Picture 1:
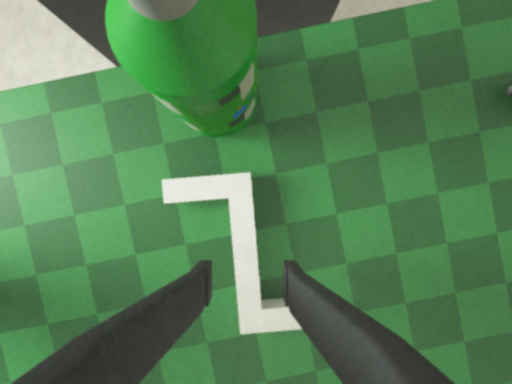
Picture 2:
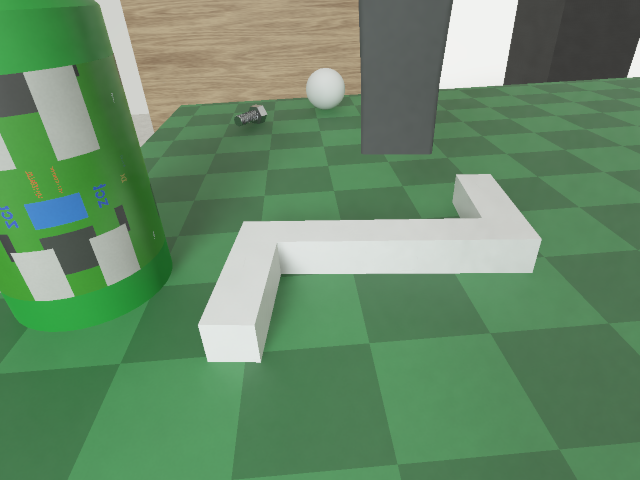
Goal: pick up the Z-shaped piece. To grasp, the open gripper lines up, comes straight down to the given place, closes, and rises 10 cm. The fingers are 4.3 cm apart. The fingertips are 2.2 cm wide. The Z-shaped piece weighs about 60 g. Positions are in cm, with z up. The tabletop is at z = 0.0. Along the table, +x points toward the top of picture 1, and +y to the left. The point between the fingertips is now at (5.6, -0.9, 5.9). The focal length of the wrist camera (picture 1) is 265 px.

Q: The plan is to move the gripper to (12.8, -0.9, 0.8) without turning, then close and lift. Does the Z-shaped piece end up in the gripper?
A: No.

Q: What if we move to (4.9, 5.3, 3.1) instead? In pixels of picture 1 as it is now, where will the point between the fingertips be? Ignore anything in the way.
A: (162, 273)

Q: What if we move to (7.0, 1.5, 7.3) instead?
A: (204, 262)

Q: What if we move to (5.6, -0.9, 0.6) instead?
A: (249, 254)

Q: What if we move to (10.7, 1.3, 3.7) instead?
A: (216, 194)

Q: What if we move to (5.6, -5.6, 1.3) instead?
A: (308, 256)

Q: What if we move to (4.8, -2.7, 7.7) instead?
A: (279, 304)

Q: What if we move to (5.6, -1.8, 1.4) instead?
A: (260, 257)
